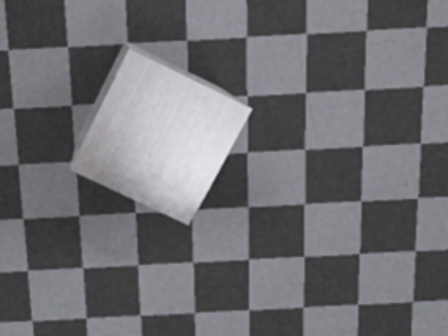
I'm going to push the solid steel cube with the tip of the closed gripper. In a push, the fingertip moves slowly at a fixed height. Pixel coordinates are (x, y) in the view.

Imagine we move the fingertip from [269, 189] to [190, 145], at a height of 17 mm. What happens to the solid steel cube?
It slides along with almost no turn.

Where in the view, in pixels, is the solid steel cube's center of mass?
[153, 124]
